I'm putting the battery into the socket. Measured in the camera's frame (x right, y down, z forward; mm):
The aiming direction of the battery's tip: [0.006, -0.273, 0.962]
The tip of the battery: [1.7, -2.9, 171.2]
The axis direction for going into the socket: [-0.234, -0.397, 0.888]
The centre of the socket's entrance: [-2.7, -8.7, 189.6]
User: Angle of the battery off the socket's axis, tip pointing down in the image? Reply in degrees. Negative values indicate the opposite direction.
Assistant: 8
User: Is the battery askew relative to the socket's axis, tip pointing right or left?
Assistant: right
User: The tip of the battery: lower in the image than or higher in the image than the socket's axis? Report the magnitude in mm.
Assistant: 2.2 mm higher
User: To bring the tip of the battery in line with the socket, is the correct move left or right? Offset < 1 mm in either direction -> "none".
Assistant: none
